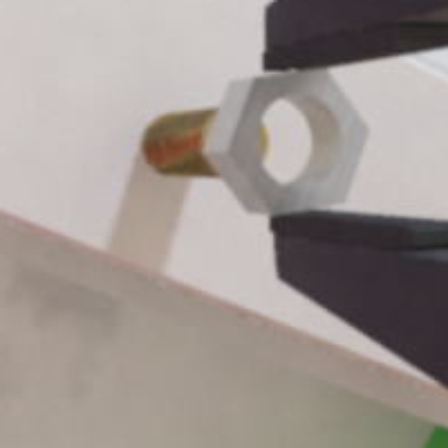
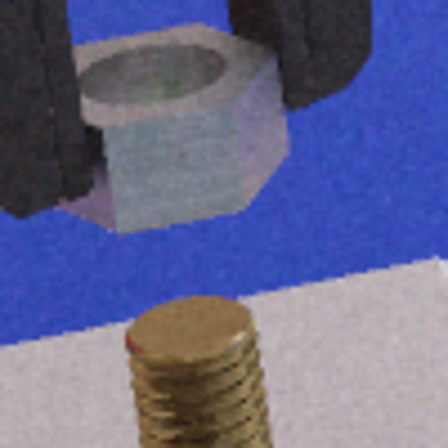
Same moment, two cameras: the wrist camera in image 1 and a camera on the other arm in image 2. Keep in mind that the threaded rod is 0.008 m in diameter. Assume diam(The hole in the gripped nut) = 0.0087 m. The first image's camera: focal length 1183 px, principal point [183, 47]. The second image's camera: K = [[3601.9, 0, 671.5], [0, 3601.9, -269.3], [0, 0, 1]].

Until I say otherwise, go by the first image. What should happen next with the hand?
It's lined up and straight, so slide it straight on.
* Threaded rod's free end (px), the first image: [236, 141]
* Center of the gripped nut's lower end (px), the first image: [271, 141]
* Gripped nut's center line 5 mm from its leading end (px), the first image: [292, 141]
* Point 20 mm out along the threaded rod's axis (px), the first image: [317, 138]
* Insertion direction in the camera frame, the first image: [-0.33, 0.09, 0.94]
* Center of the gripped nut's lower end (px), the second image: [166, 180]
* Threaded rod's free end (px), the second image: [189, 324]
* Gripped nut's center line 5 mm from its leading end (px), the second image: [155, 102]
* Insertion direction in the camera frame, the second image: [0.09, 0.95, 0.31]
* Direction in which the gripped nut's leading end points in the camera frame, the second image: [0.08, 0.94, 0.32]
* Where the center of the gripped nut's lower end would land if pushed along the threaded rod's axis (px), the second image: [187, 324]
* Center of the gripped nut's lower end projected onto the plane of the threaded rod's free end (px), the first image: [235, 143]
